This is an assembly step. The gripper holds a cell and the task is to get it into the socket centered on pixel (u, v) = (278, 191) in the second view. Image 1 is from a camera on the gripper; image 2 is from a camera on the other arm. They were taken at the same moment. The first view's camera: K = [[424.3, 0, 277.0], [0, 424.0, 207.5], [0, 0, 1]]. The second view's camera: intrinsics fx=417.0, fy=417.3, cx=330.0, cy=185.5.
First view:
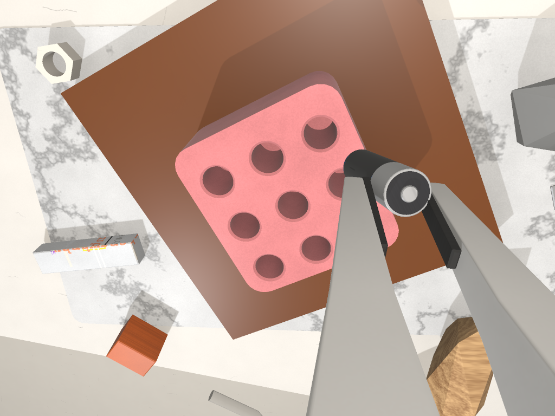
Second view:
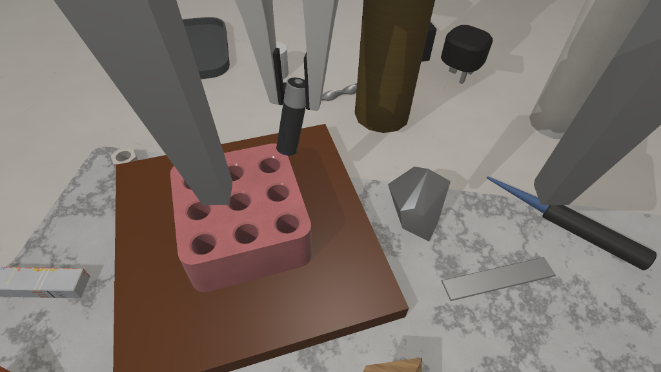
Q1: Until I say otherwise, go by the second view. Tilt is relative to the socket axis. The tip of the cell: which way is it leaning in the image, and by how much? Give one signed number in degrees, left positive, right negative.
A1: 12.2°
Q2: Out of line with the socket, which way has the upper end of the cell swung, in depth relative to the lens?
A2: Away from the lens
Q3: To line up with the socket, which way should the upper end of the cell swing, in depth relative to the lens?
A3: Toward the lens
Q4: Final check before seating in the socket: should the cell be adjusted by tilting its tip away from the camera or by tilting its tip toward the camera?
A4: It should be adjusted by tilting its tip 8.6° away from the camera.
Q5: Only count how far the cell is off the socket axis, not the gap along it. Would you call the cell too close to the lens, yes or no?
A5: No
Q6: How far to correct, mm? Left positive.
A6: 9 mm
